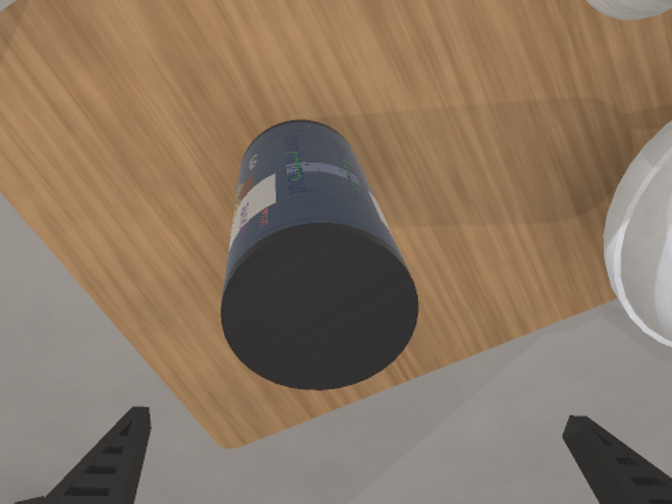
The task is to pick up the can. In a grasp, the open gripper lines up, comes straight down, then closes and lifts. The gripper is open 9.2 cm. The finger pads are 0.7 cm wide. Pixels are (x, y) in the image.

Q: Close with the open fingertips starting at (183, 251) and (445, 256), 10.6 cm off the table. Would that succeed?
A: Yes
